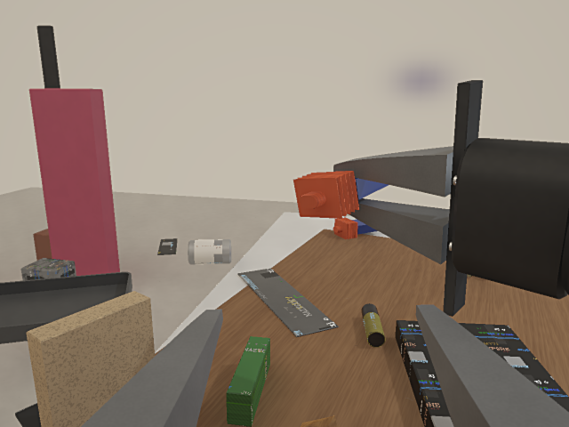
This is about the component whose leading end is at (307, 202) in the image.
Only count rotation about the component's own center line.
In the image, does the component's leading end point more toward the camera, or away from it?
toward
